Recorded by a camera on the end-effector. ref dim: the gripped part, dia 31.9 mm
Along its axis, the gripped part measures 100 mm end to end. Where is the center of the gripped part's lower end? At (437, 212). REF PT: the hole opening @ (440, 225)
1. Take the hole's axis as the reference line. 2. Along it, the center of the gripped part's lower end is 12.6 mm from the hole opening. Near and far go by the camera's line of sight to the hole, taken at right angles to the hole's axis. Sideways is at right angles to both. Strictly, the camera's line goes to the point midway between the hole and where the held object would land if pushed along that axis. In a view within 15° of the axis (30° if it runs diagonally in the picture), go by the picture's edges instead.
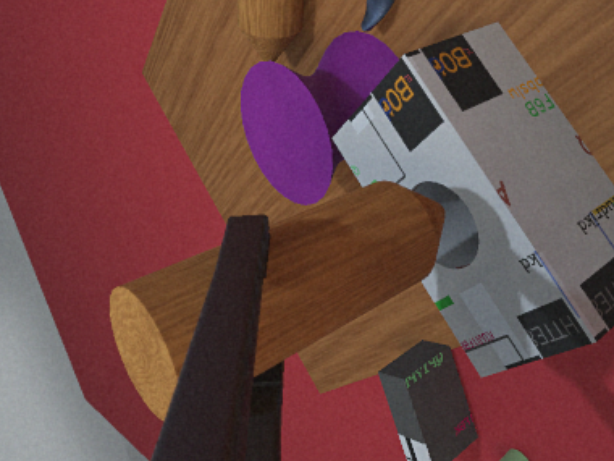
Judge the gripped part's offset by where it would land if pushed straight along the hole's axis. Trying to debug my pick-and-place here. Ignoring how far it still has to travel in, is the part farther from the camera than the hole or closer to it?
Closer
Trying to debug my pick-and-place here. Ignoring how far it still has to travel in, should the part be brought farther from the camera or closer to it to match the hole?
Farther
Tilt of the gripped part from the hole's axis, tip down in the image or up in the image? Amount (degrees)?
down, 2°
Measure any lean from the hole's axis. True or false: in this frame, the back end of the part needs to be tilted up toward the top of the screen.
False
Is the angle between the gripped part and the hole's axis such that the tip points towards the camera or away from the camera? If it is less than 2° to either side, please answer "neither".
away
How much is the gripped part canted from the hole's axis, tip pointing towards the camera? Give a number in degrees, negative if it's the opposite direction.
-4
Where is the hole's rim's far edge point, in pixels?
(415, 239)
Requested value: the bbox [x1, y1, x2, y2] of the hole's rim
[406, 181, 478, 269]
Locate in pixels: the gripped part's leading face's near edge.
(443, 208)
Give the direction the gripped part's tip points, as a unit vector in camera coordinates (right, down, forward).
[0.74, -0.27, 0.62]
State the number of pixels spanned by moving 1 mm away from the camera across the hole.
1.9
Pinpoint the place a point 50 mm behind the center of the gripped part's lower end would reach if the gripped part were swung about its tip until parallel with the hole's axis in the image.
(313, 281)
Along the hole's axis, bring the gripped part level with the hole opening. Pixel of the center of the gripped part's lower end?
(462, 197)
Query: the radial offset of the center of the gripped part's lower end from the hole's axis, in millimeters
17 mm
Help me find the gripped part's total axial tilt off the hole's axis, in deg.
4°
